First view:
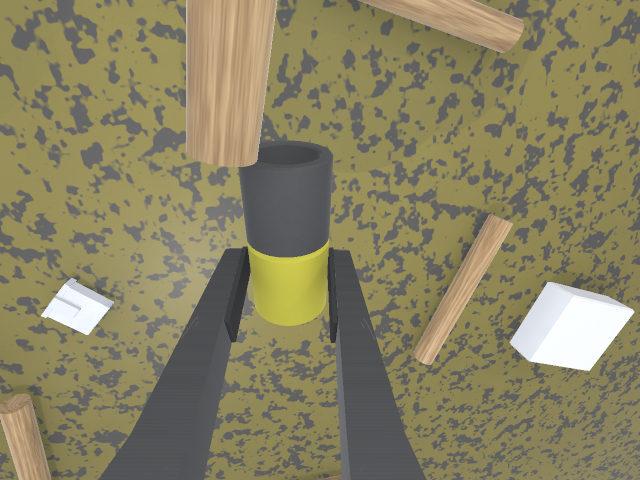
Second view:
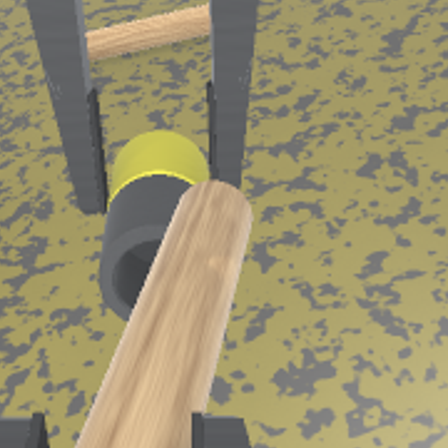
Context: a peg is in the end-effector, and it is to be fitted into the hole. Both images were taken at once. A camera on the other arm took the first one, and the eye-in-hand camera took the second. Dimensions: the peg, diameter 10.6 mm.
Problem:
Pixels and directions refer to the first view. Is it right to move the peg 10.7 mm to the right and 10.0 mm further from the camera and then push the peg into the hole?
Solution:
No. Tilt the peg's back end 12 degrees to the left, pivoting on its tip. Then make that move, and push it straight in.
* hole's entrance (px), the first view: [285, 152]
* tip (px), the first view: [222, 153]
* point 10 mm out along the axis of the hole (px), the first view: [283, 96]
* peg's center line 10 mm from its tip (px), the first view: [227, 83]
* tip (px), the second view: [214, 216]
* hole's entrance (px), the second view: [159, 281]
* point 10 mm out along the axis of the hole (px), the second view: [158, 317]
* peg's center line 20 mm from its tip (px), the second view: [188, 293]
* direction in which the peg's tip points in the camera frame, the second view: [0.18, -0.64, 0.75]
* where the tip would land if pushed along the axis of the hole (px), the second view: [213, 206]
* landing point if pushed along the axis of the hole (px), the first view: [225, 173]
